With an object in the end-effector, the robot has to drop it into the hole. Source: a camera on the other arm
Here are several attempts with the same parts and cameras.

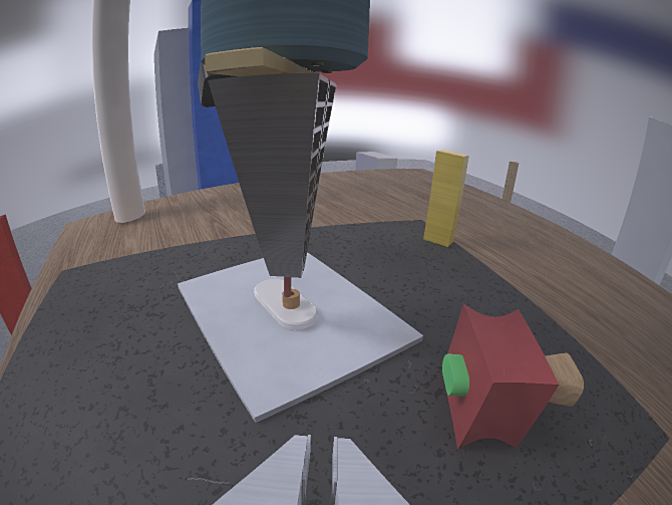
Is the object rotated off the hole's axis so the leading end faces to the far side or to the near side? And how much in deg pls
far side, 2°
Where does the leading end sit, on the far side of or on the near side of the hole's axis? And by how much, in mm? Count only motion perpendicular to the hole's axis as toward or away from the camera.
near side, 9 mm
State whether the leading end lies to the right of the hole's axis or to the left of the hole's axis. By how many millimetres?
left, 2 mm
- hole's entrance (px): (290, 293)
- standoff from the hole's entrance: 4 mm

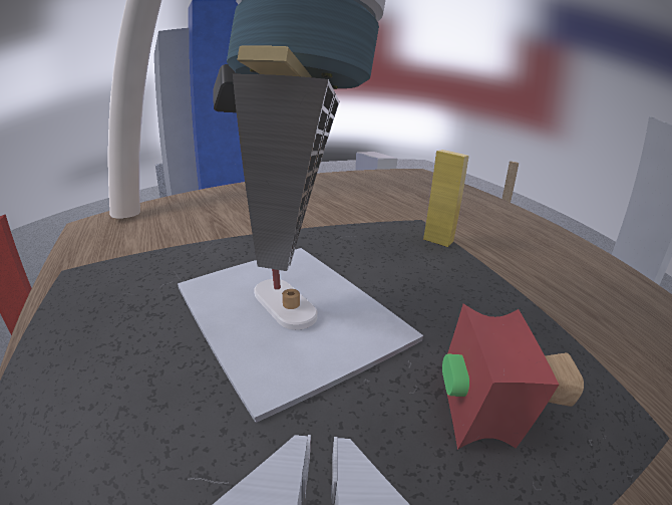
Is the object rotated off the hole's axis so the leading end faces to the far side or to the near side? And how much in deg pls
near side, 1°
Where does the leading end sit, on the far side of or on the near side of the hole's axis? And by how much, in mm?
far side, 3 mm
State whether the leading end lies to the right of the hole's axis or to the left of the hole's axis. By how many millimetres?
left, 8 mm
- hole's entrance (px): (290, 293)
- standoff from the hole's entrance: 2 mm

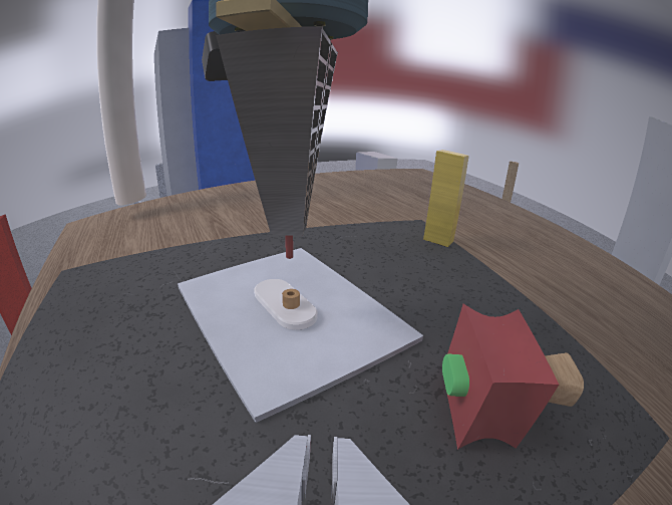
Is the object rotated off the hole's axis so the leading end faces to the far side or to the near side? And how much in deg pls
0°
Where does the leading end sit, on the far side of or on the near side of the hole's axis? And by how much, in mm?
0 mm
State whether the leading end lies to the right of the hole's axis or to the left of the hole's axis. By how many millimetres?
0 mm
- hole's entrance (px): (290, 293)
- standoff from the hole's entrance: 23 mm

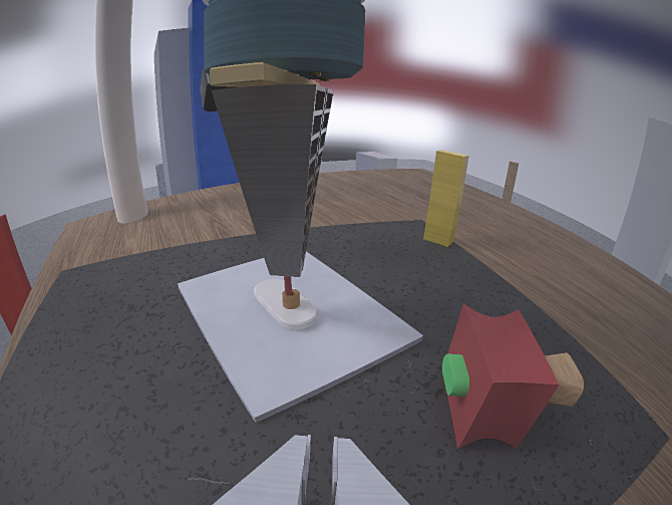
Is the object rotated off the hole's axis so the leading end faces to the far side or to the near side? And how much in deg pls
far side, 2°
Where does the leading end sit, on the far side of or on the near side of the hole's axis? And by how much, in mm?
near side, 1 mm
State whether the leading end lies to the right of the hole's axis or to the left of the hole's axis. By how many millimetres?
left, 1 mm
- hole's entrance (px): (290, 293)
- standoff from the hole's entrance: 0 mm

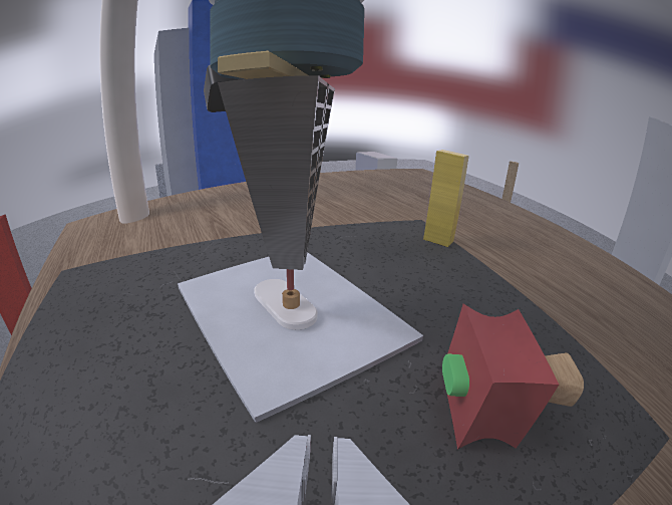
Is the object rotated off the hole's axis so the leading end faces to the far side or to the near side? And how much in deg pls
near side, 2°
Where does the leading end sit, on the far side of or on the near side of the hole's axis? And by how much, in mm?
0 mm
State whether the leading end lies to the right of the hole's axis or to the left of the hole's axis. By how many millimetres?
0 mm
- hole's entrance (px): (290, 293)
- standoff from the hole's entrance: 3 mm
